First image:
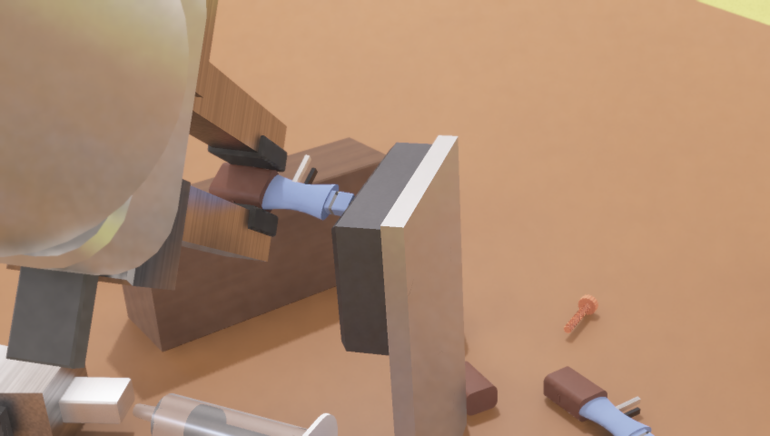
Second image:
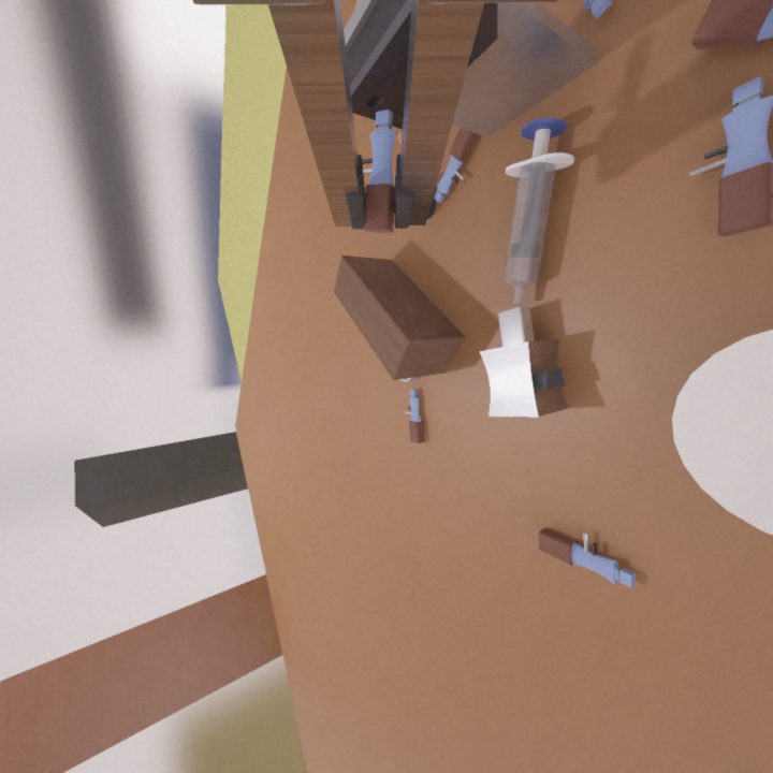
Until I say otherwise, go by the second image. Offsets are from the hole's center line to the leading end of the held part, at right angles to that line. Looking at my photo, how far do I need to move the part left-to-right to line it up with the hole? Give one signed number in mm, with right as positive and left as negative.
-4 mm
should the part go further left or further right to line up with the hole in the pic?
further left
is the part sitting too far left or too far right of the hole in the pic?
too far right
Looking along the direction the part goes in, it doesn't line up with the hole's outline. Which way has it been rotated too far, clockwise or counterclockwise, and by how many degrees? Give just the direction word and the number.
clockwise 31
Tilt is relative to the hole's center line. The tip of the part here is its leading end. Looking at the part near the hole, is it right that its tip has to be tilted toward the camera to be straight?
No
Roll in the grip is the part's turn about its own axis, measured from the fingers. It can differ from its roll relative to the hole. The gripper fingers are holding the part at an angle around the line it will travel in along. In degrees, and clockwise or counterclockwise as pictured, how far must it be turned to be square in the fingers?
27 degrees, clockwise
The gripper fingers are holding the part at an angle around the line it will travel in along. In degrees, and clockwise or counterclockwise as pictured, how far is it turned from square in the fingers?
27 degrees, counterclockwise
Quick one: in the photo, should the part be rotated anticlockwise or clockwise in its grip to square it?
It should be rotated clockwise in its grip.
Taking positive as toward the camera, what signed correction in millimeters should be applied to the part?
-5 mm
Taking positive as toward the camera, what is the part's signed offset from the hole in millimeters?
+5 mm
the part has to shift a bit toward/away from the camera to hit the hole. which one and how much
away, 5 mm
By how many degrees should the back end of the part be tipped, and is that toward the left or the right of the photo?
7°, toward the right.
